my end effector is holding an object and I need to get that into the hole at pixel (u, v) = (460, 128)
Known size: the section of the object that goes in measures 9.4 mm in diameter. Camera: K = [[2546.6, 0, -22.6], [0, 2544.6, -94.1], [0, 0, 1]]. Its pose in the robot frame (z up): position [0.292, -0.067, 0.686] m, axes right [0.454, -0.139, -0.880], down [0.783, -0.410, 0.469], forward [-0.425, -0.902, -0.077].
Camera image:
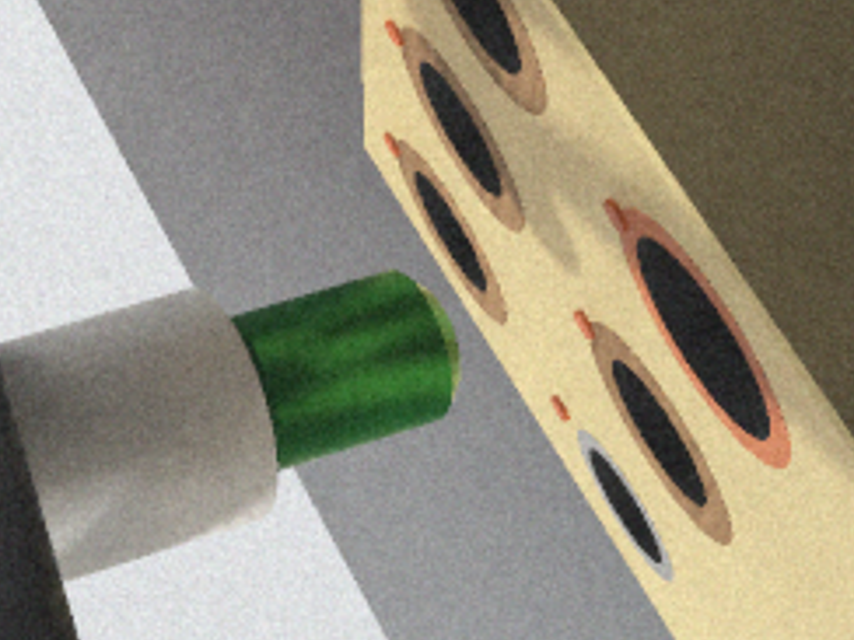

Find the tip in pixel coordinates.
x=433, y=339

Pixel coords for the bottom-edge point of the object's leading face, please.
x=451, y=391

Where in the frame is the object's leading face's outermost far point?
x=412, y=345

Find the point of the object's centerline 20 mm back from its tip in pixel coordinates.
x=130, y=431

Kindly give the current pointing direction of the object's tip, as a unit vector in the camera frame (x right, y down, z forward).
[0.93, -0.22, 0.29]

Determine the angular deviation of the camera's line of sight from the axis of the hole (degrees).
79°

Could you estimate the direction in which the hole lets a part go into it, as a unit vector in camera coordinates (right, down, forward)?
[0.88, -0.47, 0.08]

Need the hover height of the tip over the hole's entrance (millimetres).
9.7 mm

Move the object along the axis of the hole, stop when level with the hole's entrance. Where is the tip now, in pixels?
x=571, y=262

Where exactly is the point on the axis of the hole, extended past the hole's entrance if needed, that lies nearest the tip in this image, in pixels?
x=330, y=200

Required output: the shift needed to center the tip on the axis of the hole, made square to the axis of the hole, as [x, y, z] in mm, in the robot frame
[-12.2, -5.7, 0.0]

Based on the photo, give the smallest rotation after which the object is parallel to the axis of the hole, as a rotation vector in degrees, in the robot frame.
[18, 7, 0]

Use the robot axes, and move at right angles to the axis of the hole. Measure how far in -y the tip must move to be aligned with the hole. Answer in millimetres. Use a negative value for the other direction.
5.7

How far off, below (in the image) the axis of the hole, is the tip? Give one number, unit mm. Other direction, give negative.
10.5

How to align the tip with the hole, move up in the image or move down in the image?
Up

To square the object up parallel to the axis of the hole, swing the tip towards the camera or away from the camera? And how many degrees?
Towards, 15°

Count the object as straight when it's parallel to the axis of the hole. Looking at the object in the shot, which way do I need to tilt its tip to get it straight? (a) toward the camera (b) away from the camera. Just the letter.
a

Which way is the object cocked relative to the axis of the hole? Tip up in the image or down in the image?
Down

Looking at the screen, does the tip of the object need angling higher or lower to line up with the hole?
Higher

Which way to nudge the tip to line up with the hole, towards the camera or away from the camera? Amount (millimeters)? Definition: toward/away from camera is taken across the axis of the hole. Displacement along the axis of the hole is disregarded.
Away, 8.4 mm

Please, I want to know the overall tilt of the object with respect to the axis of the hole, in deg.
19°
